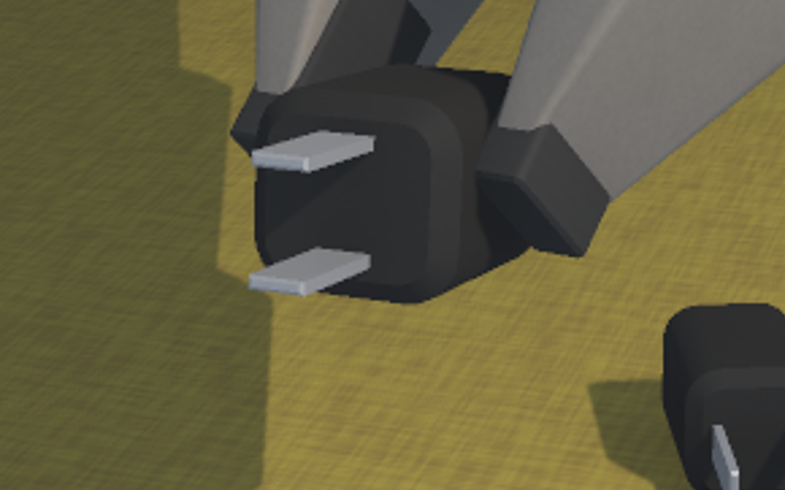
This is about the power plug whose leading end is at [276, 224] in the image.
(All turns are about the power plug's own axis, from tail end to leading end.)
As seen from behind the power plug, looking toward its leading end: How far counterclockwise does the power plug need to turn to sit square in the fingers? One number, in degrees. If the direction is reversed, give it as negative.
0
